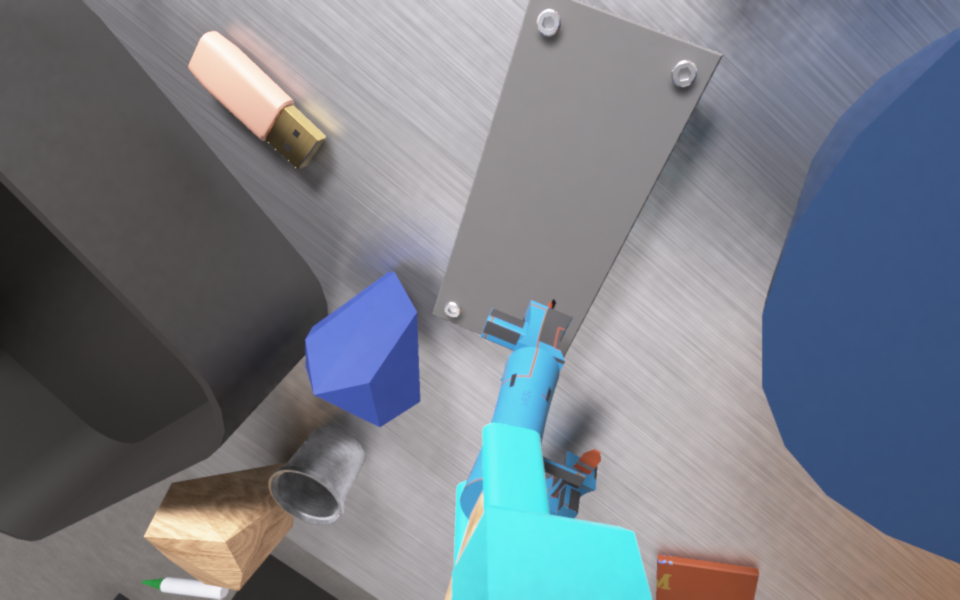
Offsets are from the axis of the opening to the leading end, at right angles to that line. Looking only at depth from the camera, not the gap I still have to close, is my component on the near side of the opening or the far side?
It's on the near side.
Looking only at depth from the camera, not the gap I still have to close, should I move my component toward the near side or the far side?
Toward the far side.
